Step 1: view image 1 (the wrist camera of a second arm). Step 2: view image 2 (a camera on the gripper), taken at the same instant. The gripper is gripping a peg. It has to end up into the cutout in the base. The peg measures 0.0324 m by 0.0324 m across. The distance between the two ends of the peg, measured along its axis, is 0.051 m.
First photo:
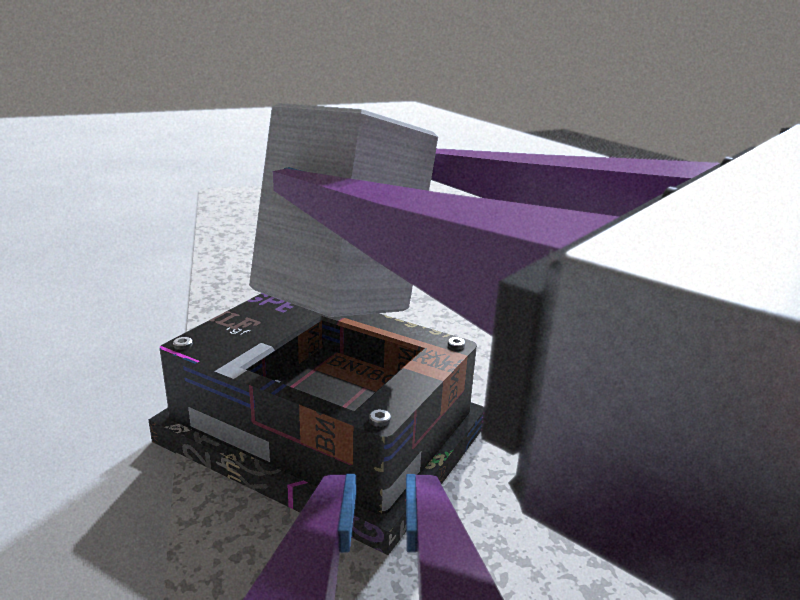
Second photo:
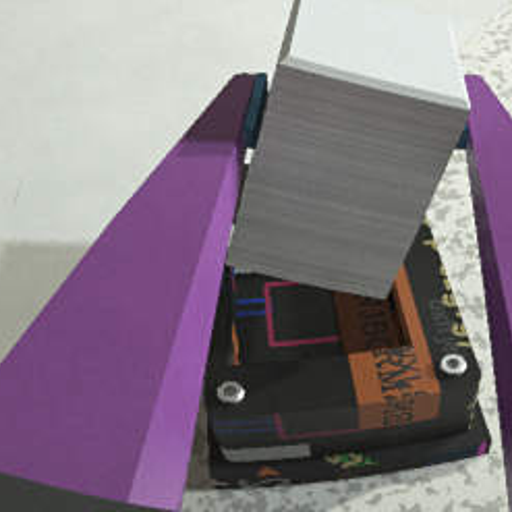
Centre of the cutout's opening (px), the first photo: (335, 357)
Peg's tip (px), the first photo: (329, 301)
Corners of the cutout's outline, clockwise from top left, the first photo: (244, 366), (321, 317), (420, 348), (354, 408)
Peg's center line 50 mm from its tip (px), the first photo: (356, 122)
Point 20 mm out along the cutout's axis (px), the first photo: (335, 295)
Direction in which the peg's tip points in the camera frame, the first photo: [-0.16, 0.97, 0.17]
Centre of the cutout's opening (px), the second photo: (310, 290)
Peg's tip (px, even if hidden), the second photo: (310, 233)
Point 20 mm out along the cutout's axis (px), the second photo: (304, 234)
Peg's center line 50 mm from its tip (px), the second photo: (375, 42)
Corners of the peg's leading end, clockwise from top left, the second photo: (252, 175), (376, 204), (377, 297), (231, 265)
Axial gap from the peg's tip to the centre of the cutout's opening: 17.0 mm
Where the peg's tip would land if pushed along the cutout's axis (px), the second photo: (314, 280)
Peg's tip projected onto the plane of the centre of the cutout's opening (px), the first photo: (330, 352)

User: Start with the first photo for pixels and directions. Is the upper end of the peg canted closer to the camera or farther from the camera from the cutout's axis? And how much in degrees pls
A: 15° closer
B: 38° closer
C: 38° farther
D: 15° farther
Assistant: D

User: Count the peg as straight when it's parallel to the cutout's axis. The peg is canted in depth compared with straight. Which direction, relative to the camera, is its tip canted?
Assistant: Toward the camera

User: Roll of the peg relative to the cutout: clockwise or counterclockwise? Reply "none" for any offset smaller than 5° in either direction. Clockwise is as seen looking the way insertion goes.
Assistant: Clockwise

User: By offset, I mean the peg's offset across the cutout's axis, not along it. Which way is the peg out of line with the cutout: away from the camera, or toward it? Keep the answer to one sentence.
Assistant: It is out of line away from the camera.

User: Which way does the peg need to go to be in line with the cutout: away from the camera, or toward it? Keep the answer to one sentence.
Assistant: It needs to go toward the camera.

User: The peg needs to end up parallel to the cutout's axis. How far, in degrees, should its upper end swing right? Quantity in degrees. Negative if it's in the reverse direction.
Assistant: -9

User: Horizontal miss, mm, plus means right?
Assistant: -1.7 mm

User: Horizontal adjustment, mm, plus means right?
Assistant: 1.7 mm

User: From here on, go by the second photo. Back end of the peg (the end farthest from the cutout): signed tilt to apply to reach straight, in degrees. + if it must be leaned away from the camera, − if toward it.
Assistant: -2°

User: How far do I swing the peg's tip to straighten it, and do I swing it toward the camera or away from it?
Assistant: 2°, away from the camera

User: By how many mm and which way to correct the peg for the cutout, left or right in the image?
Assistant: 1.1 mm left

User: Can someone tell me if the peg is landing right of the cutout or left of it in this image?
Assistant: It's landing right of it.
